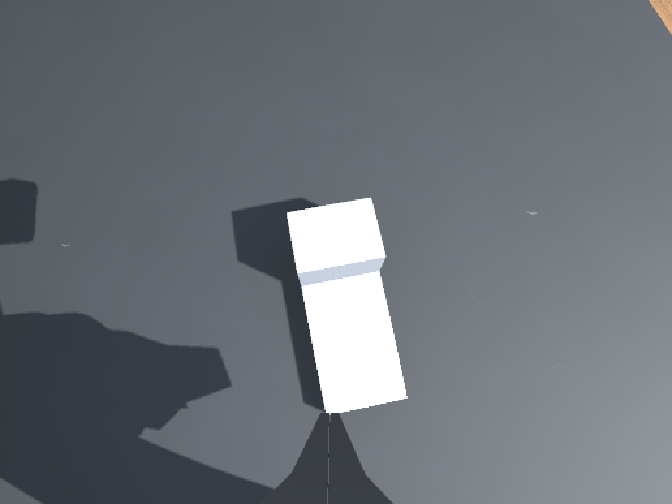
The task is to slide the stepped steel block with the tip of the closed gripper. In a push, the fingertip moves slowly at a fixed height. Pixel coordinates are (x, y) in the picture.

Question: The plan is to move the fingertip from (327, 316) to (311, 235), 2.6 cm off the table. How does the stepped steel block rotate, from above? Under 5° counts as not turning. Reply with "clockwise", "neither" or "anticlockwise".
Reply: clockwise
